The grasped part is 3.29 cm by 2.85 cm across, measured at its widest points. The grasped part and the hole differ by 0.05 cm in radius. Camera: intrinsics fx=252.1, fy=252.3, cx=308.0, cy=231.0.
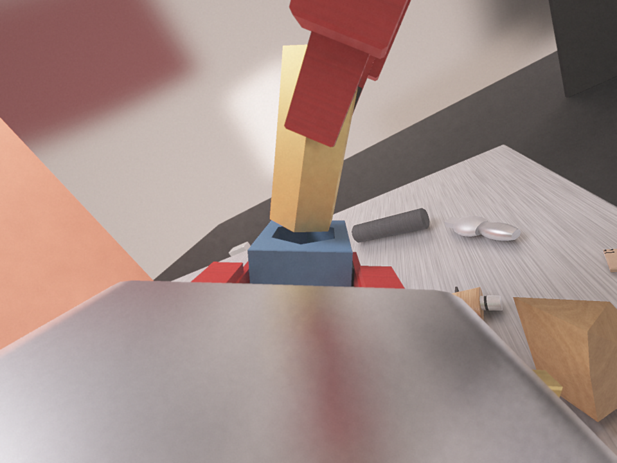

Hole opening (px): (304,232)
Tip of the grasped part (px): (302,218)
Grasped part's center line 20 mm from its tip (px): (307,179)
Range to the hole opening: 12.5 cm
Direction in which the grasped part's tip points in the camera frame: [-0.14, 0.89, 0.43]
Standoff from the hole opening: 5.9 mm
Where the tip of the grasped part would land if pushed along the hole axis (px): (302,230)
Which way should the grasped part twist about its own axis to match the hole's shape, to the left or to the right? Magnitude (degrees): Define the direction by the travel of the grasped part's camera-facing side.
Right, 7.3°
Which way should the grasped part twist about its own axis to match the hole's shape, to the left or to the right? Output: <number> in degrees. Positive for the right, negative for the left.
7.3
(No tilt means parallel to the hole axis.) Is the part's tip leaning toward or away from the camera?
It's leaning away from the camera.
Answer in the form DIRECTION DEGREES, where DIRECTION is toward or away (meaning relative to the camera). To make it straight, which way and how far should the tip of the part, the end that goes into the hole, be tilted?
toward 8.1
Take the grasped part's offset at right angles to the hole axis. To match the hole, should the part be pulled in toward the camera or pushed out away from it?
Pulled in
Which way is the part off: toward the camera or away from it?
Away from the camera, 3.4 mm.
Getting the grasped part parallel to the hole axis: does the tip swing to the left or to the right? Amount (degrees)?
Right, 8.0°
